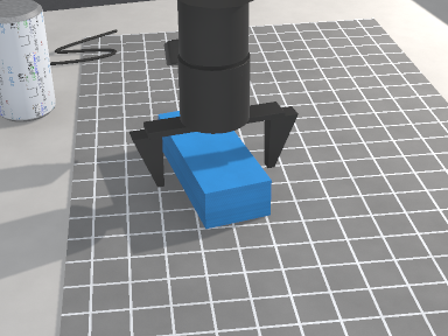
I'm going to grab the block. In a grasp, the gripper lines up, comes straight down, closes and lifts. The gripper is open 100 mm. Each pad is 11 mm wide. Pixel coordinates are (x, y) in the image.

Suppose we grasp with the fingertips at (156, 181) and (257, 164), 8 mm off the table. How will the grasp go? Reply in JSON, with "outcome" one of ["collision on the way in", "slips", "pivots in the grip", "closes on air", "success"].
{"outcome": "success"}
